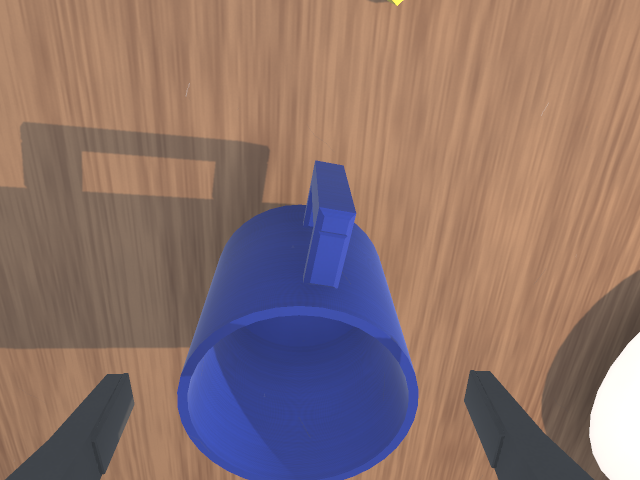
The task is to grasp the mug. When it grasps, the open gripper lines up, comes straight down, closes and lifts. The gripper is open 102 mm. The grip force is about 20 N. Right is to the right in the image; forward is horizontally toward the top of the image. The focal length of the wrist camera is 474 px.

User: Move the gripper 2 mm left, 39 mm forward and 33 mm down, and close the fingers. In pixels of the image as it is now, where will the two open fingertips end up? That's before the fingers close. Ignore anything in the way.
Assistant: (138, 224) and (447, 225)

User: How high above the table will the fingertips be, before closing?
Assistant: 66 mm

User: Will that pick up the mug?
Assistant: Yes.

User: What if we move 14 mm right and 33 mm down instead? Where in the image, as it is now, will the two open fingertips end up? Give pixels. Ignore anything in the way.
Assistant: (199, 323) and (476, 322)
